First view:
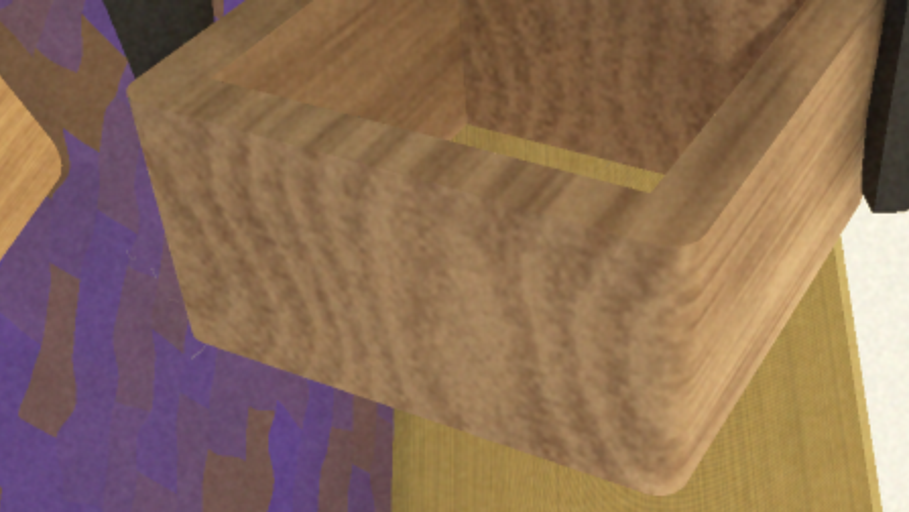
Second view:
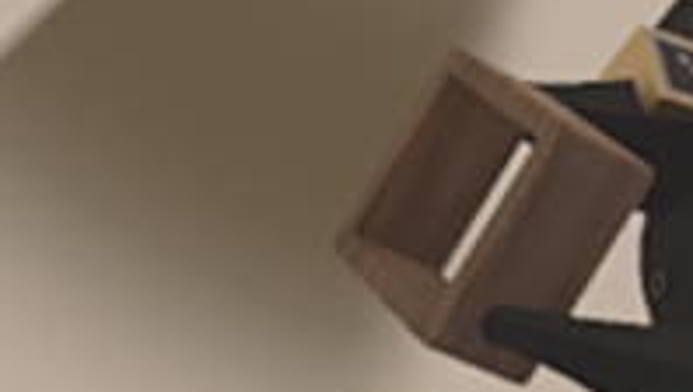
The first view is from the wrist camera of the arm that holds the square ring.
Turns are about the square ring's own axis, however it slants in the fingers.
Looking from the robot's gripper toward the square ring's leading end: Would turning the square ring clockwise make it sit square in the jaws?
no
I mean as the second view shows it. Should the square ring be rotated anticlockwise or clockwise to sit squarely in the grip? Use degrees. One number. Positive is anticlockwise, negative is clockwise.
-27.8
